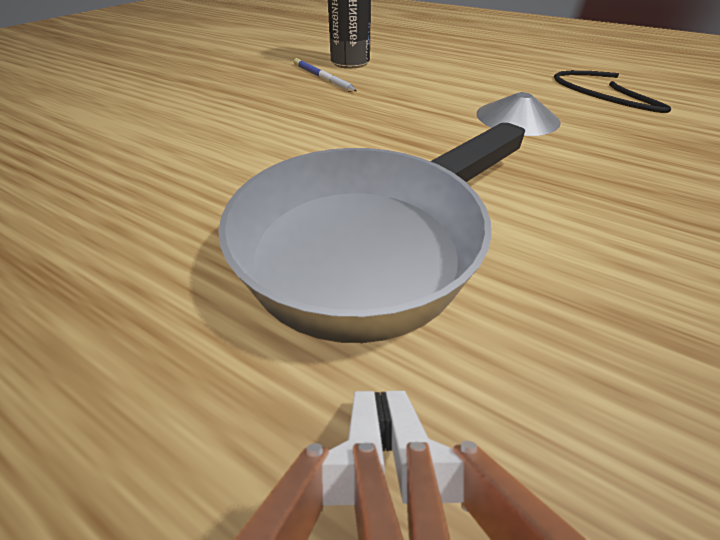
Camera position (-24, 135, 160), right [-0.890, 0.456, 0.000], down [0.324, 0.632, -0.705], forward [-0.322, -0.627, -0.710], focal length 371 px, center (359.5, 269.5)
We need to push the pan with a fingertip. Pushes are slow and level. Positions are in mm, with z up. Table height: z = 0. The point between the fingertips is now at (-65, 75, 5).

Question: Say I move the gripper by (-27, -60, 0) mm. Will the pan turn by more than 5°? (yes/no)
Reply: no

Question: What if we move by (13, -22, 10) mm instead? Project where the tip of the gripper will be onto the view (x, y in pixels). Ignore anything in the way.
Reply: (329, 364)

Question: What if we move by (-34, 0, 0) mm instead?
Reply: (444, 372)

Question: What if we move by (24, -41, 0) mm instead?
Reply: (293, 353)

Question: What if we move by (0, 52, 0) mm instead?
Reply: (454, 534)

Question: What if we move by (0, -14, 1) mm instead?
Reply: (365, 377)

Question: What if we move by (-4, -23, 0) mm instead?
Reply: (364, 359)
